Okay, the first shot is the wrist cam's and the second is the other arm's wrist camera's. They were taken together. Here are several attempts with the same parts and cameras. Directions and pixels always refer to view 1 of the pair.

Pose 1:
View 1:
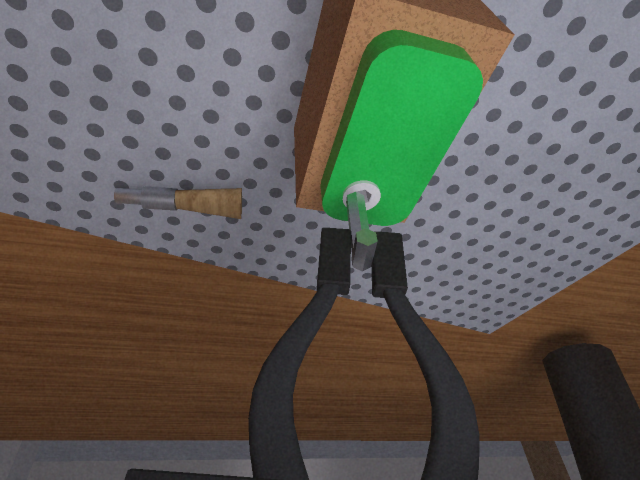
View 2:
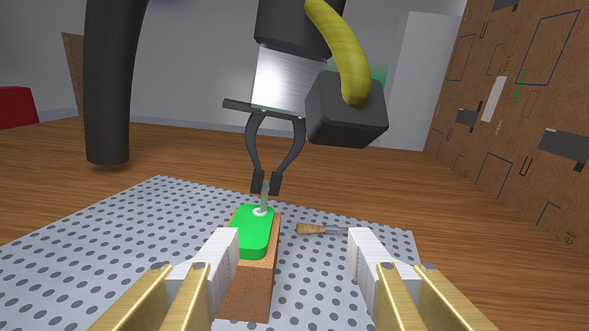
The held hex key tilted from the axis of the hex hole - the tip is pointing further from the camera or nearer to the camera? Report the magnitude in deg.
nearer, 1°
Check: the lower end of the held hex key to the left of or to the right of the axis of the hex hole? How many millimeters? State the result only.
left, 2.8 mm
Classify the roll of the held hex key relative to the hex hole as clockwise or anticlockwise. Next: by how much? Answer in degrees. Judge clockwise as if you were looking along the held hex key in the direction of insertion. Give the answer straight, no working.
anticlockwise, 12°
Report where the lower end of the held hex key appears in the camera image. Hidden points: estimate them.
(354, 197)

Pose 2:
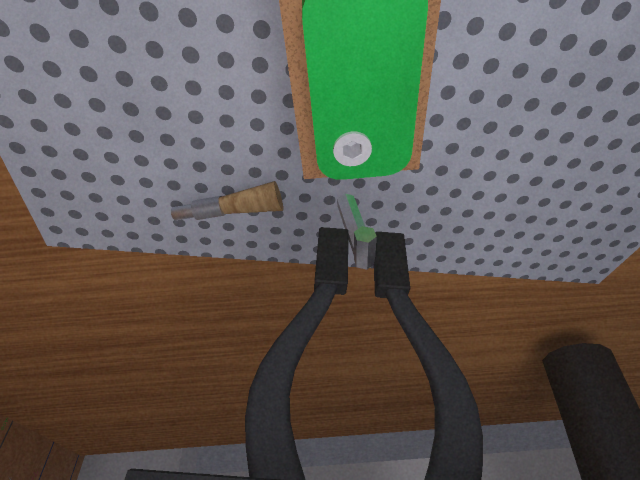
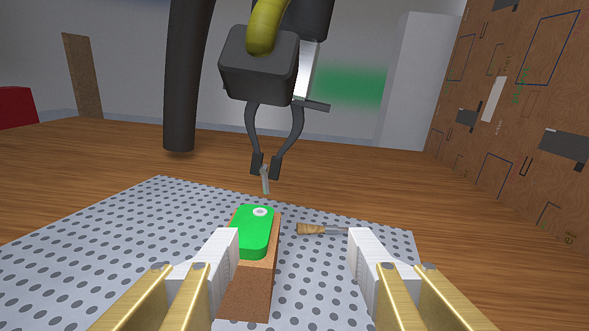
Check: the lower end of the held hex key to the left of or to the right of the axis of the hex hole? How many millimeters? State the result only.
left, 6.1 mm
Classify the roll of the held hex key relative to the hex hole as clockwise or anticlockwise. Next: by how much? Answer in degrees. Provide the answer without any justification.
clockwise, 1°
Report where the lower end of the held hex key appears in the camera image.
(345, 199)
